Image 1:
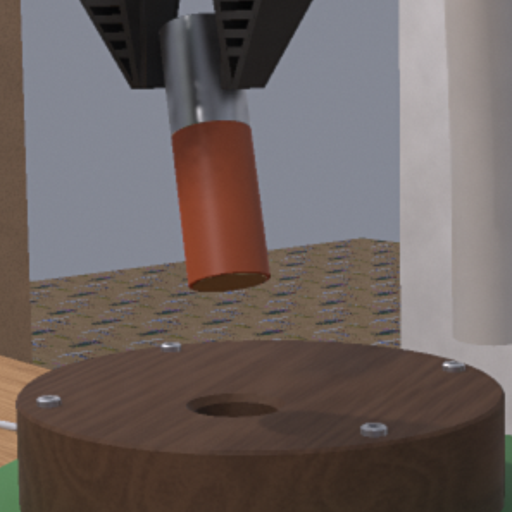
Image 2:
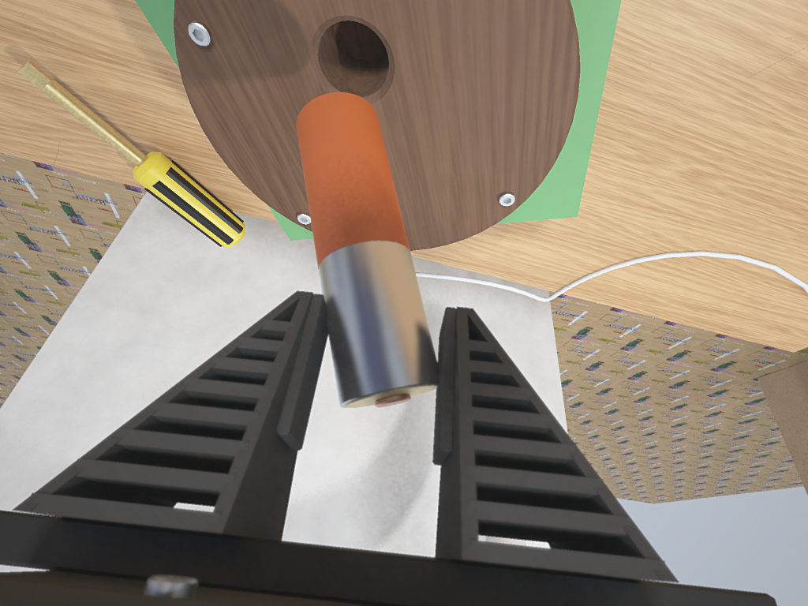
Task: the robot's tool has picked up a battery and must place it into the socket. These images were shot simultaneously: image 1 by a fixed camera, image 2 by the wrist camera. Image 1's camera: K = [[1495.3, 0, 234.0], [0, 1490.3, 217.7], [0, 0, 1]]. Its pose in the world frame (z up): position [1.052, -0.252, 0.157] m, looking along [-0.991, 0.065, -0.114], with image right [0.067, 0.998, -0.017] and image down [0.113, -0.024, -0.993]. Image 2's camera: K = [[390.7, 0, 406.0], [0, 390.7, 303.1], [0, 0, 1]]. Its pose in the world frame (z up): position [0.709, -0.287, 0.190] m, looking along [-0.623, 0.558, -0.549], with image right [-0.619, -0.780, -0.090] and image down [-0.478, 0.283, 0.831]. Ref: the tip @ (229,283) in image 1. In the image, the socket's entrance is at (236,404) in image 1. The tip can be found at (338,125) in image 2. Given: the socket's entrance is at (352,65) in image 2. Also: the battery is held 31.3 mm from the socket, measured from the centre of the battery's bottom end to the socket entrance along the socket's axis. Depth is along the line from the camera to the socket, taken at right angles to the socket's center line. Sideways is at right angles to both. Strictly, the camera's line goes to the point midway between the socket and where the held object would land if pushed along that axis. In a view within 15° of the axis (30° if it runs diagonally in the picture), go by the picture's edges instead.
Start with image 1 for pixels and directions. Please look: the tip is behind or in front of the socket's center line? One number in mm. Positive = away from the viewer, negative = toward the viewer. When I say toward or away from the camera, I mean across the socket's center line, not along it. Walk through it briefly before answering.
Image 1: tip at (229,283), socket at (236,404)
Image 2: tip at (338,125), socket at (352,65)
Let g be the gap along the axis, d the offset away from image 1's camera, and s the offset to the right in image 1
s ≈ -1.2 mm
In image 1 it looks 30.6 mm out along the axis: 0.97 g + 0.24 d = 30.6
In image 2 it looks 1.4 mm across the axis (right is positive): 0.87 d - 0.5 s = 1.4
Solving: g = 31.3 mm, d = 0.9 mm
Answer: +0.9
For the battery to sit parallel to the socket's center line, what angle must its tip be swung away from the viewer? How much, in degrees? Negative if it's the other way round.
+22
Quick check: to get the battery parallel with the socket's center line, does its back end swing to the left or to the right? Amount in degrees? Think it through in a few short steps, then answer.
Tip at (229,283)
50 mm back along its center line: (206,98)
If it were straight, that would be at (226,85)
The difference has a component of 20.2 px to the left
At about 3.92 px/mm, that's 20.2 / 3.92 = 5.2 mm
Its back end leans asin(5.2 / 50) = 6° that way, so its tip points to the right
Answer: 6° right
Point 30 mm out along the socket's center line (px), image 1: (234,288)
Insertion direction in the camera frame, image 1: [0.02, 0.99, 0.11]
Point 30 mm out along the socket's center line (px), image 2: (333,122)
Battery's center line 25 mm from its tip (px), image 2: (354,207)
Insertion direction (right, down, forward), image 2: [0.09, -0.83, 0.55]
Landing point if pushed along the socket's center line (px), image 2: (357,65)
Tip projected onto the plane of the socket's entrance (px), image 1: (231,403)
